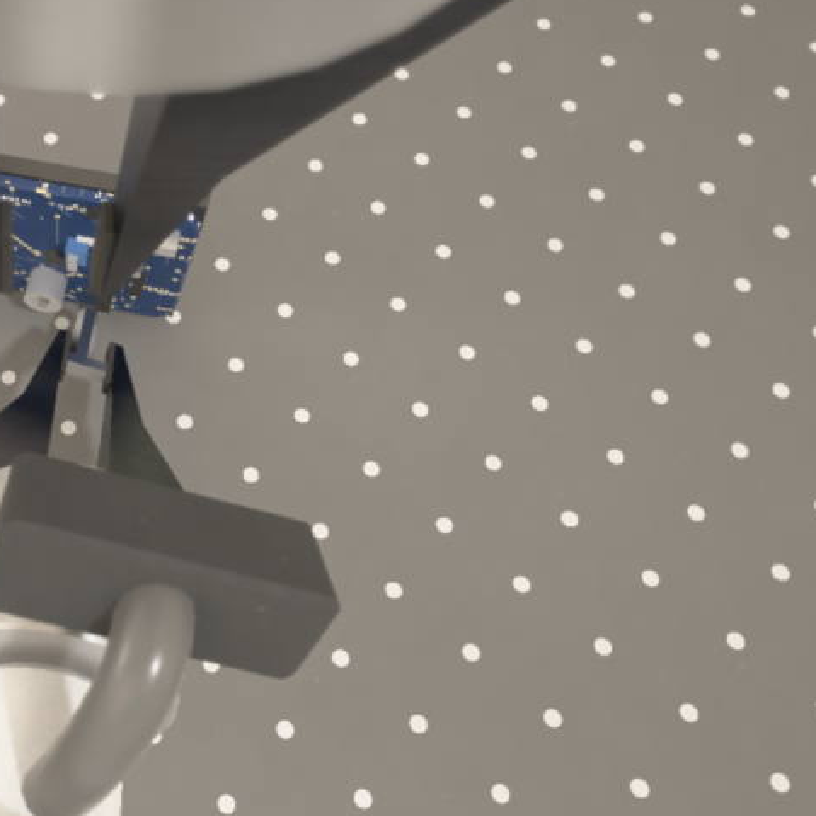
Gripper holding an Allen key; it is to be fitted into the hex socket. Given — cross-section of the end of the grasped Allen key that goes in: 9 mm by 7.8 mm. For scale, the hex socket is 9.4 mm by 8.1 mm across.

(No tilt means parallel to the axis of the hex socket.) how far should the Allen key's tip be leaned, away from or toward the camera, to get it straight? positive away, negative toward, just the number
-22°
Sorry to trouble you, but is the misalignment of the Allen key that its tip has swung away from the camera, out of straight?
Yes
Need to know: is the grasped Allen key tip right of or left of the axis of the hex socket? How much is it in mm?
19.8 mm right
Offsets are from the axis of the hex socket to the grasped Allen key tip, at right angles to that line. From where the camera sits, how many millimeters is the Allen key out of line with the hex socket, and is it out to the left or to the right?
19.8 mm, to the right
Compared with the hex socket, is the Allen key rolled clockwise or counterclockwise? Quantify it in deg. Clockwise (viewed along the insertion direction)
Hard to tell from this view: somewhere between 30° clockwise and 6° counterclockwise. A closer look or another angle would help.
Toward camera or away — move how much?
3.8 mm away from the camera.
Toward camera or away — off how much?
3.8 mm toward the camera.
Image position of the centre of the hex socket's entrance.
(42, 302)
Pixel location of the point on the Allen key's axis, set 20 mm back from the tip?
(81, 348)
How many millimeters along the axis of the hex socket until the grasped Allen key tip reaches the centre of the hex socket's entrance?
2.4 mm
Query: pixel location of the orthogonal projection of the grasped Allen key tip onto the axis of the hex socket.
(41, 308)
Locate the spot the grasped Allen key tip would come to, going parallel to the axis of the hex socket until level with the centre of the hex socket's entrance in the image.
(90, 310)
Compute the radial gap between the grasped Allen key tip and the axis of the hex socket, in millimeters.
20.1
